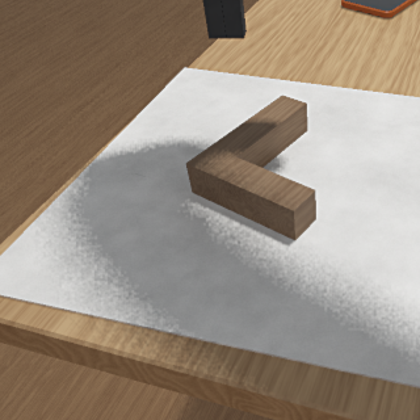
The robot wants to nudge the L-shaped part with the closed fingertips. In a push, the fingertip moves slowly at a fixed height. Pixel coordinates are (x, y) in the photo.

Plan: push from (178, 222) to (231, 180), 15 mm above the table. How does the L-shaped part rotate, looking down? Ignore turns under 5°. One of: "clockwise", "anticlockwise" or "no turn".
no turn

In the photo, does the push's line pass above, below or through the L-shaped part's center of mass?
Through it

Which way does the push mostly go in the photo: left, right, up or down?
right
